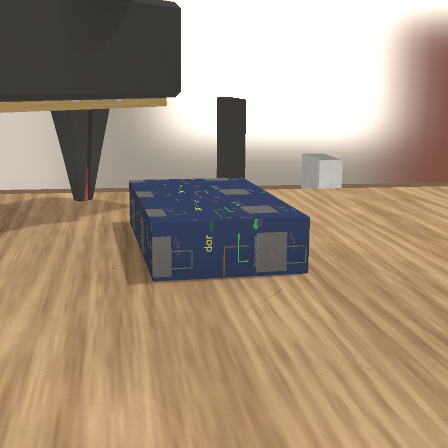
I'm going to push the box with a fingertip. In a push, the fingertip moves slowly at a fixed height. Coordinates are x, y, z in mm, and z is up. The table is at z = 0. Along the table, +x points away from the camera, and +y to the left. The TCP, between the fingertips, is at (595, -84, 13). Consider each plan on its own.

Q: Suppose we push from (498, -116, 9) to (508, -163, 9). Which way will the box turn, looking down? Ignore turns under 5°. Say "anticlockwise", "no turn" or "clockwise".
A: anticlockwise

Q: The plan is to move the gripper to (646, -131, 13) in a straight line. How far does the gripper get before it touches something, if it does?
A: All the way

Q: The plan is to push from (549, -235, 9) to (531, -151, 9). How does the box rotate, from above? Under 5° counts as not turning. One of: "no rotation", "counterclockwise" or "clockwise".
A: no rotation
